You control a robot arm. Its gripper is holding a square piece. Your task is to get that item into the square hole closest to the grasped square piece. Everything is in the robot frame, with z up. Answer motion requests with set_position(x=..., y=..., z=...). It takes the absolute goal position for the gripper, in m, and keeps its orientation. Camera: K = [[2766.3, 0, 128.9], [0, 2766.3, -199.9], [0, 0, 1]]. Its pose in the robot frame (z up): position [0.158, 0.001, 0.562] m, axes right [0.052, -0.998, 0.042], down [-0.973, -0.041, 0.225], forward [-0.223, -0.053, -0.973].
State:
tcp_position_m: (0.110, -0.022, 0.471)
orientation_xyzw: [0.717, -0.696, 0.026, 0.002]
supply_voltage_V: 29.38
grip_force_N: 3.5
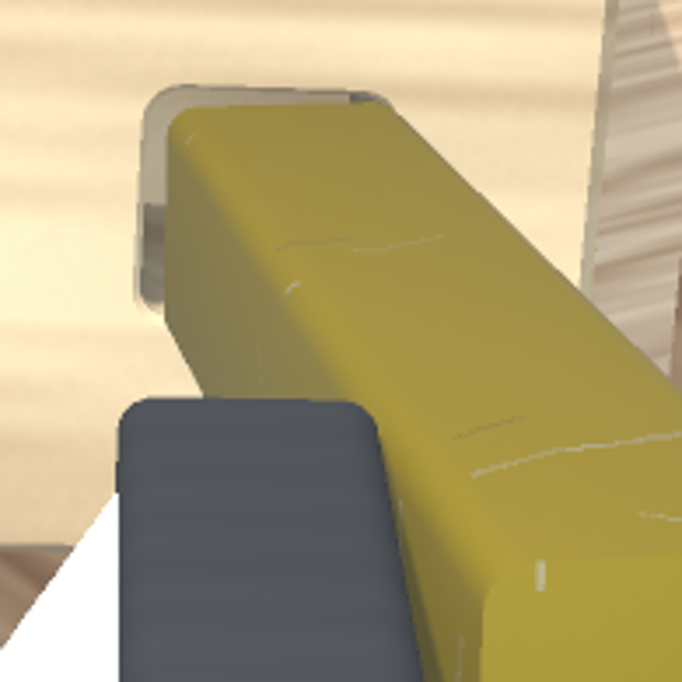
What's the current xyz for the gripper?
(0.110, -0.022, 0.471)

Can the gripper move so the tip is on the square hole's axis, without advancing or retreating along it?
set_position(x=0.109, y=-0.021, z=0.471)
